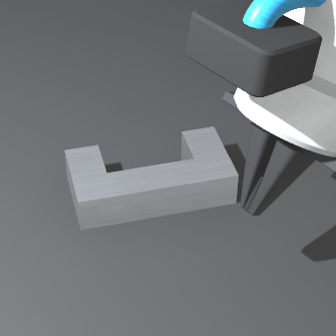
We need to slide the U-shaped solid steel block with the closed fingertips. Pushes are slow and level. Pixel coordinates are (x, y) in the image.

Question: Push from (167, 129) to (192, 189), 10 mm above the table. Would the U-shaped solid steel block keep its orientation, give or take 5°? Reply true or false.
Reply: false

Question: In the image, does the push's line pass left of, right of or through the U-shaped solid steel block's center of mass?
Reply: Right of it

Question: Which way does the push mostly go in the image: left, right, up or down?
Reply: down
